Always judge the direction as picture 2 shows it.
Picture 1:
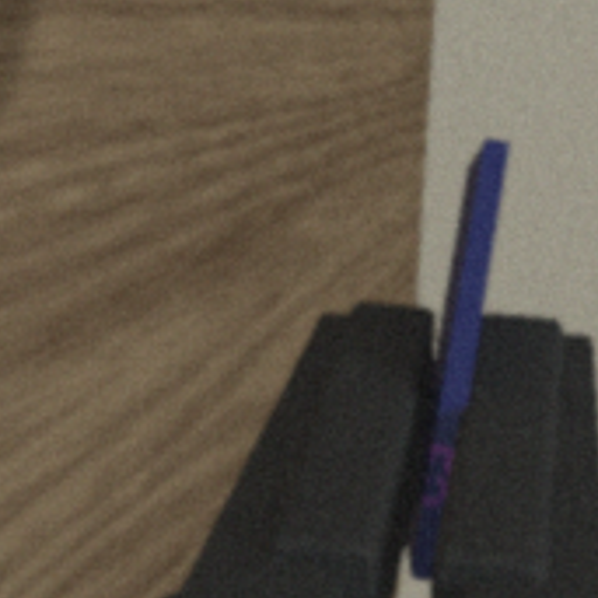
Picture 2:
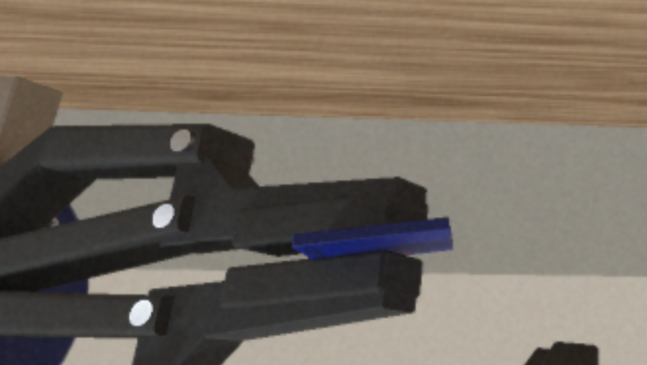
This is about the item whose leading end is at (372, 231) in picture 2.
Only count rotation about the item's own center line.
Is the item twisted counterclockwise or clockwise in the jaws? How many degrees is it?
Counterclockwise, 7 deg
